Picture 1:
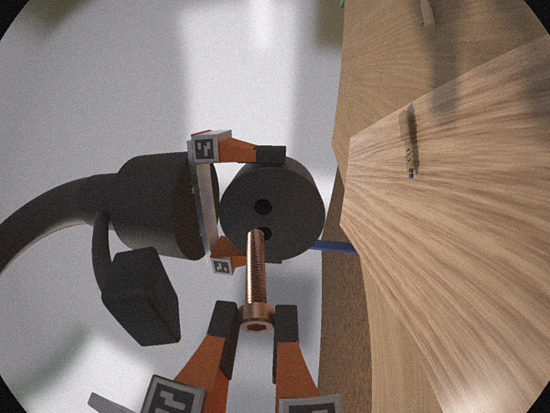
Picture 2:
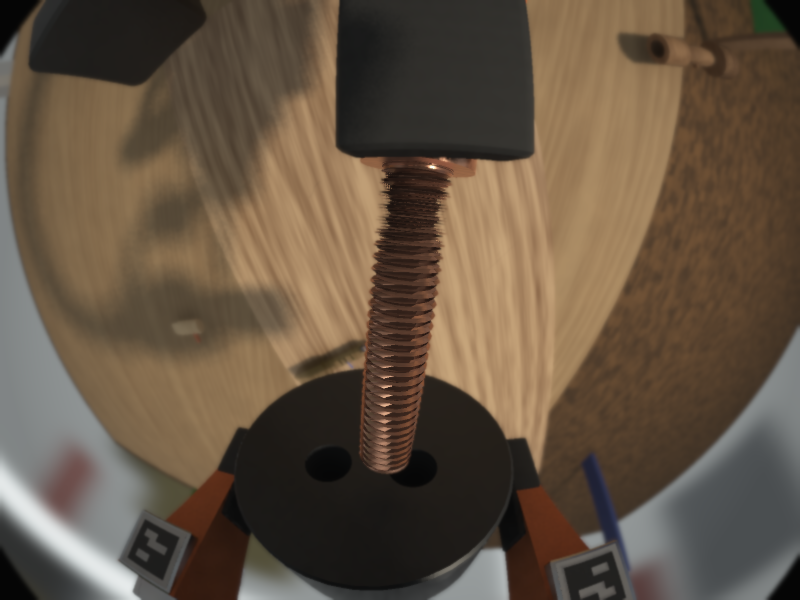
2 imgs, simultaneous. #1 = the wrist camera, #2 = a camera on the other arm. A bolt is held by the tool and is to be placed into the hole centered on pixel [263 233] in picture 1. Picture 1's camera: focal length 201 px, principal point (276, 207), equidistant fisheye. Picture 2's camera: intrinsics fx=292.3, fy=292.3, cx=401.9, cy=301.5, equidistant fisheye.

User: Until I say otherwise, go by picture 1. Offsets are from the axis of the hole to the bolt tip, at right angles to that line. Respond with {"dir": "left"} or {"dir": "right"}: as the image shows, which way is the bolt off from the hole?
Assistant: {"dir": "left"}
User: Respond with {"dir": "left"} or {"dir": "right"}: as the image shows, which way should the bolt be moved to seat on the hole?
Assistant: {"dir": "right"}
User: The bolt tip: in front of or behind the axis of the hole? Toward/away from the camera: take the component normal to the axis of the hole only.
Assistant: In front
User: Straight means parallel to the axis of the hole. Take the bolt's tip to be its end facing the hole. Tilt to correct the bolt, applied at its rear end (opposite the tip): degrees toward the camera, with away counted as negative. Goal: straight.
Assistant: 5°
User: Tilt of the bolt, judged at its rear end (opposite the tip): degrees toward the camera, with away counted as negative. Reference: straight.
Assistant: -5°
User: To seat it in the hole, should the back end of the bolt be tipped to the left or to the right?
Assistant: left
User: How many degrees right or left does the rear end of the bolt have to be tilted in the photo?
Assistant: 7° left.
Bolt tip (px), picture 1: (255, 234)
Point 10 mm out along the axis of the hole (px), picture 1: (262, 242)
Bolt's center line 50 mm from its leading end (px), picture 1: (256, 309)
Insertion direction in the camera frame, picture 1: [0.03, -0.45, 0.89]
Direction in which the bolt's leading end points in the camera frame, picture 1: [-0.08, -0.54, 0.83]
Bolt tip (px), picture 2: (384, 456)
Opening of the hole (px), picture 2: (412, 467)
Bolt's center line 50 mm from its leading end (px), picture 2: (417, 172)
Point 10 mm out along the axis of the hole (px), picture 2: (413, 440)
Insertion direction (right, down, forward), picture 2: [0.00, 0.92, 0.40]
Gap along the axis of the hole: 10 mm
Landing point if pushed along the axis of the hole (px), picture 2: (386, 480)
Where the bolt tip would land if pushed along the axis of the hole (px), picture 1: (257, 226)
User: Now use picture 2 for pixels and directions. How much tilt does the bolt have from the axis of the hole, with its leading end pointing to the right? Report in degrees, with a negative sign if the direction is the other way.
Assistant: -7
